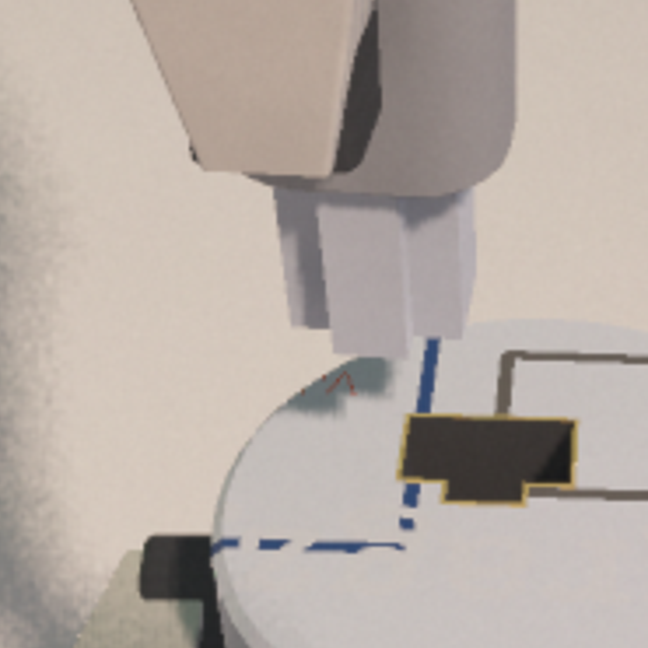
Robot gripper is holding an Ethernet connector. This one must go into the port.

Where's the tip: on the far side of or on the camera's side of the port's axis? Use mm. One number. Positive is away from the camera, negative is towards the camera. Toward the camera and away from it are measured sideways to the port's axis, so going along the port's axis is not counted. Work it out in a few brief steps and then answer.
Tip at (384, 301), port at (488, 449)
Gap along the axis ≈ 12.7 mm
Pushed straight in, it lands at (392, 445)
Its miss has a component of 7.4 px away from the camera
Scale that way ≈ 9.0 px/mm
Offset = 7.4 / 9.0 = 0.8 mm
So: +0.8
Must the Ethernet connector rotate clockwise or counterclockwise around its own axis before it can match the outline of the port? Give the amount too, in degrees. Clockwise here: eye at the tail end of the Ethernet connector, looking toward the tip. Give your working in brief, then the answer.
Across its tip, its midline runs from (300, 295) to (470, 308)
Matched to the port, that would run from (299, 299) to (470, 304)
So it's rolled about 4° clockwise
So: counterclockwise, 4°
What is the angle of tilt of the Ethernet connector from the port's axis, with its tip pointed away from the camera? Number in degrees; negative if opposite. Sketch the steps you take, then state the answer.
Tip at (384, 301)
10 mm back along its center line: (376, 190)
If it were straight, that would be at (378, 176)
The difference has a component of 12.1 px towards the camera
At about 8.28 px/mm, that's 12.1 / 8.28 = 1.5 mm
Its tail end leans asin(1.5 / 10) = 9° that way, so its tip points away from the camera
So: +9
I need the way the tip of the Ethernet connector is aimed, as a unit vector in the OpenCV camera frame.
[0.01, 0.59, 0.81]
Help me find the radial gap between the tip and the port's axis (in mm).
6.9 mm
